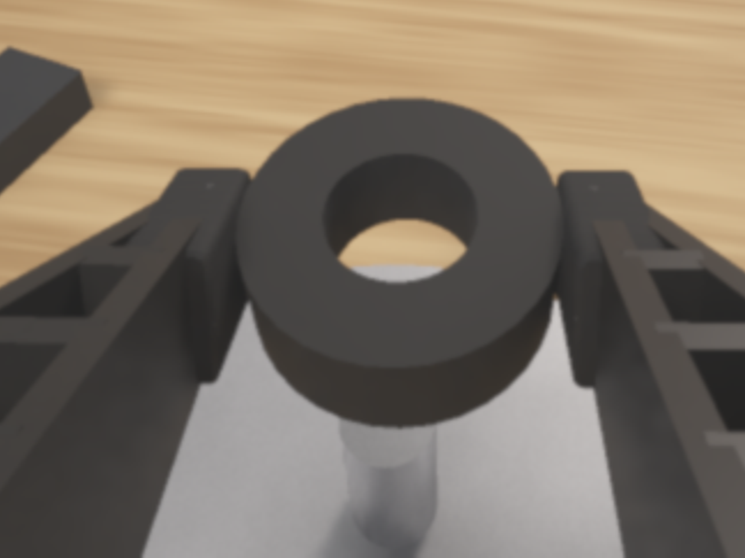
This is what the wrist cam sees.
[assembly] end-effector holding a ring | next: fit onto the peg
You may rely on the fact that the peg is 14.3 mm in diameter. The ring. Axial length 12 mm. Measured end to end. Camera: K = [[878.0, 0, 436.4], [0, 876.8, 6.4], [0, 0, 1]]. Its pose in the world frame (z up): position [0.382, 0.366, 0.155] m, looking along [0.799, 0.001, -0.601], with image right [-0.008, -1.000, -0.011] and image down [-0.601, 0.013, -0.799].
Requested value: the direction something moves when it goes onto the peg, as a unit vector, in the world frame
[0.00, 0.00, -1.00]
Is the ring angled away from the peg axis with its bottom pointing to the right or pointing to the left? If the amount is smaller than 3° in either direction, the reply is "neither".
neither
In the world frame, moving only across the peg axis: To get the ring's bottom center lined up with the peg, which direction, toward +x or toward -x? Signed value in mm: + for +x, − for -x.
5.3
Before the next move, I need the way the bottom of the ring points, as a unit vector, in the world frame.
[0.04, 0.00, -1.00]
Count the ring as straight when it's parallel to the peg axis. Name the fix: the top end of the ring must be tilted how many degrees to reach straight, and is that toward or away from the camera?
3 degrees away from the camera
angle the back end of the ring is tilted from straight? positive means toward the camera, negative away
+3°
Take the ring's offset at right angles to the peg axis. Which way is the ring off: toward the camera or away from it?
Toward the camera, 5.7 mm.
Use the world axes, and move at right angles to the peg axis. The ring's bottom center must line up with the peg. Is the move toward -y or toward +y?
+y
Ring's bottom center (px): (404,279)
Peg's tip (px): (387,418)
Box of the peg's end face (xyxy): [338, 373, 435, 467]
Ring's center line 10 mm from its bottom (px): (401,225)
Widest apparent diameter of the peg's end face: 99 px
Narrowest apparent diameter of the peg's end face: 93 px
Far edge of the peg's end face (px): (384,373)
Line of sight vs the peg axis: 28°
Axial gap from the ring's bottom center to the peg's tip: 40.7 mm
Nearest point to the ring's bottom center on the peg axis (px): (372,241)
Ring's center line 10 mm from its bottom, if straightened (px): (401,222)
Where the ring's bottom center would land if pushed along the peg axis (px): (413,454)
